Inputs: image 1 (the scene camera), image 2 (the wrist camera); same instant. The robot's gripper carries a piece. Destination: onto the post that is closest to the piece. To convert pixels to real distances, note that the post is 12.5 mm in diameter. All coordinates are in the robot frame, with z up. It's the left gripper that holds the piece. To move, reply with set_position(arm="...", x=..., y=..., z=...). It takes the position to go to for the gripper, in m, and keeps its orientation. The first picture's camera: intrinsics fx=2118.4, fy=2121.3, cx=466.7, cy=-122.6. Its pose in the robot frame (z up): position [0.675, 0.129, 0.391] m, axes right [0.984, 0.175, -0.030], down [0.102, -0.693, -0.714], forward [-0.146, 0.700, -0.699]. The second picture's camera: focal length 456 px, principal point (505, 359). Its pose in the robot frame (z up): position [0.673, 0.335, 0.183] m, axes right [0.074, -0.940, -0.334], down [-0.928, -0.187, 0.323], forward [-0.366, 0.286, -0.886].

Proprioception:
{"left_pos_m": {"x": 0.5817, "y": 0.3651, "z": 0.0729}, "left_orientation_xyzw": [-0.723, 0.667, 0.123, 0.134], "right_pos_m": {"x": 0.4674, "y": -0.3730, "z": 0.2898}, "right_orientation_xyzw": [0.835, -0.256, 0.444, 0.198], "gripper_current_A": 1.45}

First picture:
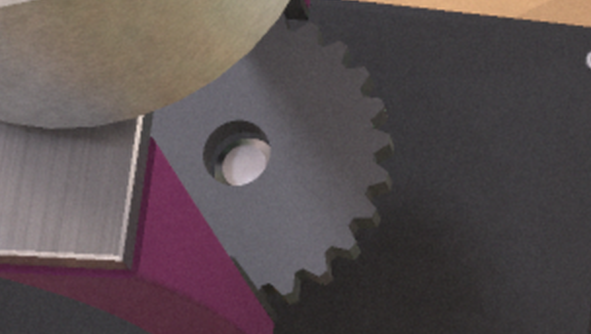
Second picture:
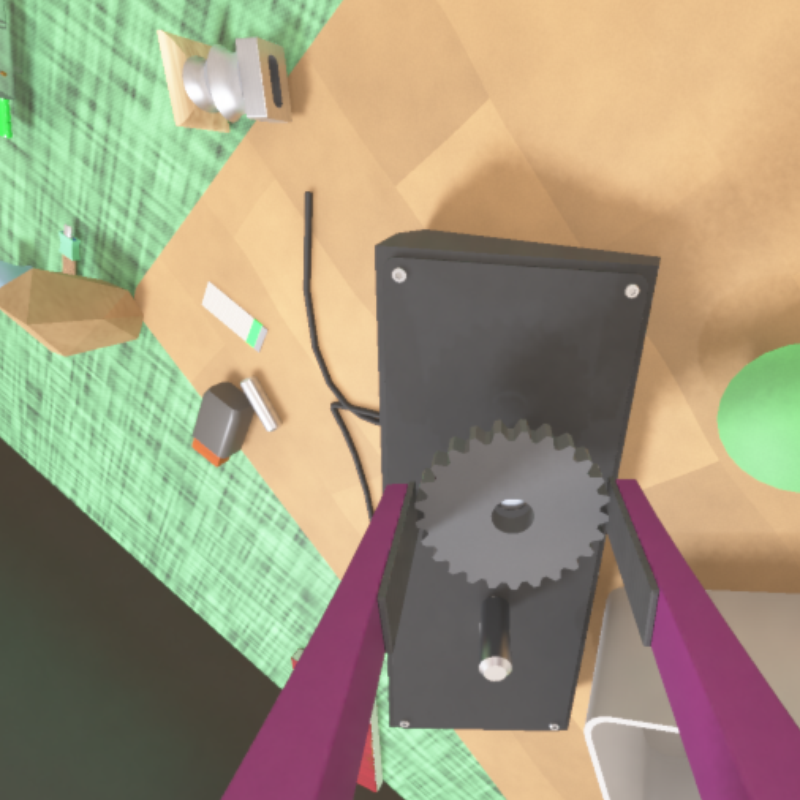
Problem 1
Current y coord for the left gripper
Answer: 0.3651
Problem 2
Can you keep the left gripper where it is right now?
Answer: set_position(arm="left", x=0.5817, y=0.3651, z=0.0729)
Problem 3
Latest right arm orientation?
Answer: [0.835, -0.256, 0.444, 0.198]
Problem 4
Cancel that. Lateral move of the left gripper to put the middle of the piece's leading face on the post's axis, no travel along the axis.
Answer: set_position(arm="left", x=0.5817, y=0.3650, z=0.0729)
